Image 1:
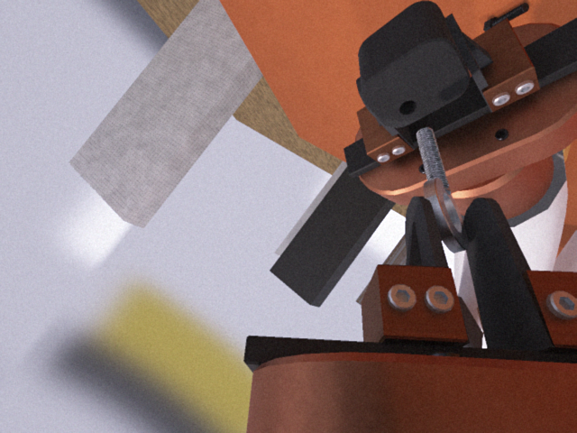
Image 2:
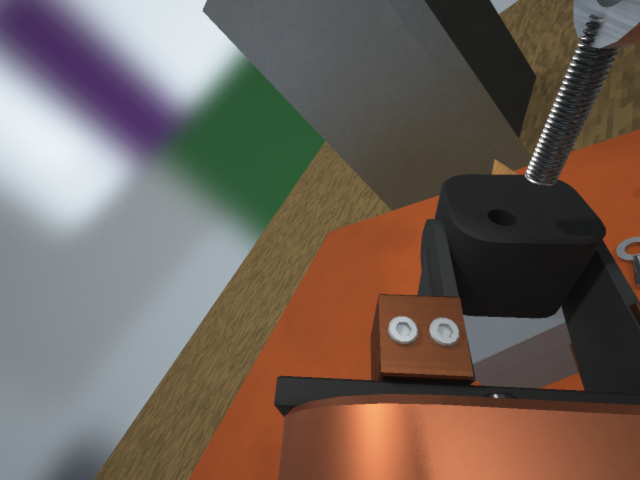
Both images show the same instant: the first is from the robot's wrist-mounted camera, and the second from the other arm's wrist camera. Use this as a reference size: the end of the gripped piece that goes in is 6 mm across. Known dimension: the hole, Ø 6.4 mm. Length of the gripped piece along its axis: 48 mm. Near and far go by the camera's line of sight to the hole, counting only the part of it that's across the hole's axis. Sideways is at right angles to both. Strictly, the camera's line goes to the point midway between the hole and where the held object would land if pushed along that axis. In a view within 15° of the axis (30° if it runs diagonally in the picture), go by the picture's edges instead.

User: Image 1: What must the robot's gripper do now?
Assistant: Move the gripped piece 3.5 mm to the left and 3.0 mm nearer to the camera. Then slide it straight in.

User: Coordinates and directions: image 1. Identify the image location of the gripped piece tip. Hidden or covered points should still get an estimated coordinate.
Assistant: (424, 133)

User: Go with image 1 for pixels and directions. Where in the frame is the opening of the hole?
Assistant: (408, 107)

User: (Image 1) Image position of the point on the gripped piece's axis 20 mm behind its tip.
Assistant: (435, 174)

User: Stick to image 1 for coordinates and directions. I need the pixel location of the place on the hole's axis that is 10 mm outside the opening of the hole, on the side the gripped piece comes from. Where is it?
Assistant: (412, 125)

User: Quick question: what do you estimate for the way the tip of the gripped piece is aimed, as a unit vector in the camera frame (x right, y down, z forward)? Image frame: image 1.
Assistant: [0.05, -0.83, 0.55]

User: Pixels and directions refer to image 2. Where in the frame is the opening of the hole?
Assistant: (502, 217)

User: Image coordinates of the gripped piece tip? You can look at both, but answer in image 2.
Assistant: (540, 178)

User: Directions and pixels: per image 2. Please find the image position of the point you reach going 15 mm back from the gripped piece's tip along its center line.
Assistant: (572, 104)

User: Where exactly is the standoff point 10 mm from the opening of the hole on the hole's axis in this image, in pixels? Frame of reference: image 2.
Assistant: (516, 179)

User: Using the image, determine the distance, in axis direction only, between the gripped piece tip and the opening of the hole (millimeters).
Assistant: 12.7 mm

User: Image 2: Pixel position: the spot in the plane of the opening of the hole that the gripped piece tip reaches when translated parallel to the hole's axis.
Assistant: (519, 227)

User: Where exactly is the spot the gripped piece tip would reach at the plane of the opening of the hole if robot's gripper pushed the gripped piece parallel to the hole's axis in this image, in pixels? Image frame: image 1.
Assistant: (419, 110)

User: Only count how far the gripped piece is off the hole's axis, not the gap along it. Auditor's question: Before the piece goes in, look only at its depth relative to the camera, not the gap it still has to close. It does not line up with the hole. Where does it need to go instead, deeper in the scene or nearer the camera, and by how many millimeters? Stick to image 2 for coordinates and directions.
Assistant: Deeper in the scene, 2.2 mm

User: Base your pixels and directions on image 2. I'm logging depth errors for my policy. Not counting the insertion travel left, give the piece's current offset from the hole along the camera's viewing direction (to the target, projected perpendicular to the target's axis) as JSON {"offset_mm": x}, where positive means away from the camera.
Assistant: {"offset_mm": -2.2}
